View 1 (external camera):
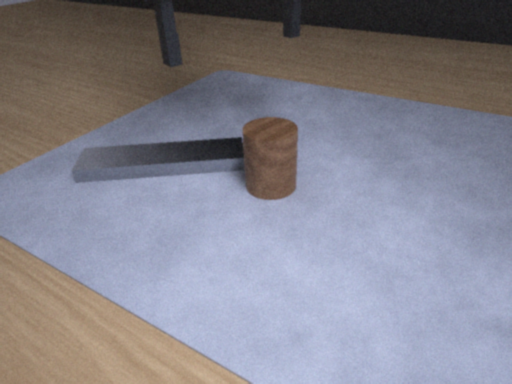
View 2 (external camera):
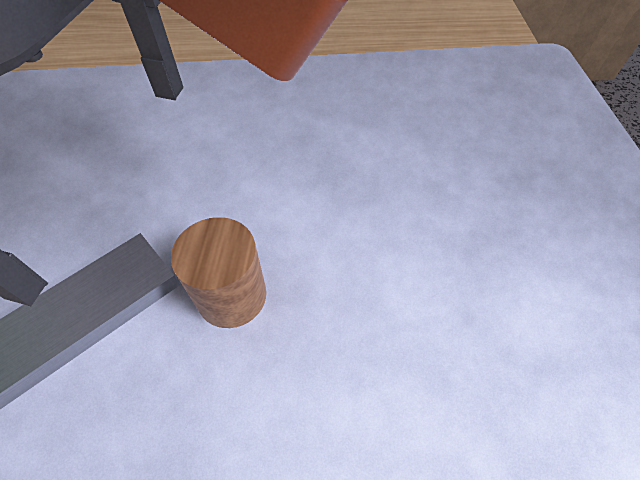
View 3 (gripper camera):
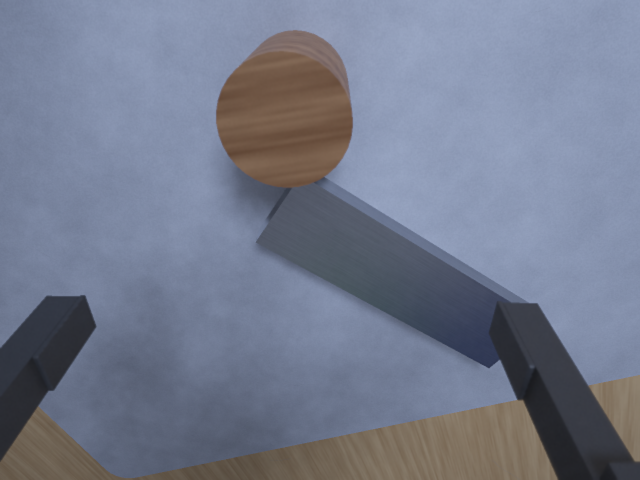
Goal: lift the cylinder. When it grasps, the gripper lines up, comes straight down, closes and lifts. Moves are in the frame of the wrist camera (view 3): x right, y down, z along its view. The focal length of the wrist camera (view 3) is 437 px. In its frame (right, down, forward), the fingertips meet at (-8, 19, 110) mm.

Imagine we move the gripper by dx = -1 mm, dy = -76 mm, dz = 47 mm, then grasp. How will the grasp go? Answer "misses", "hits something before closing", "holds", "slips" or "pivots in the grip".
holds
